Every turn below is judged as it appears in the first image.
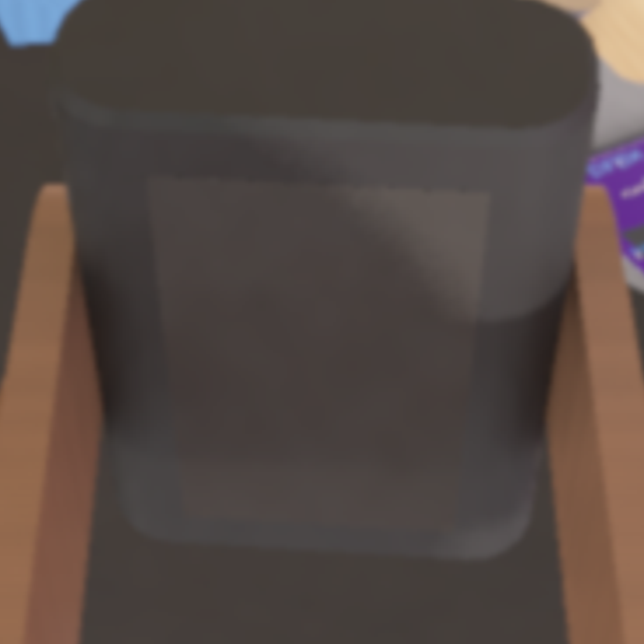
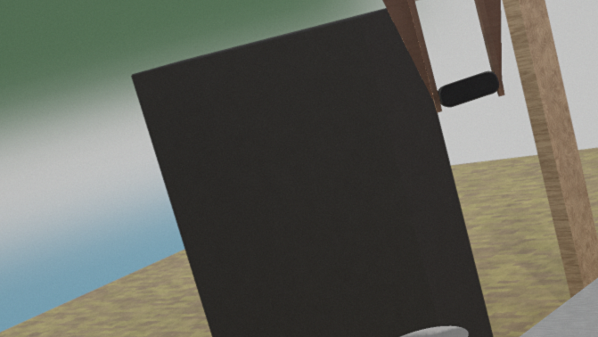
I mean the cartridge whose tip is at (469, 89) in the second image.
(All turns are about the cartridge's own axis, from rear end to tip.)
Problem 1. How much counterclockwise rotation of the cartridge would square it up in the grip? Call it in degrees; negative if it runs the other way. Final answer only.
4

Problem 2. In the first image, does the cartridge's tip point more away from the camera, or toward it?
Away
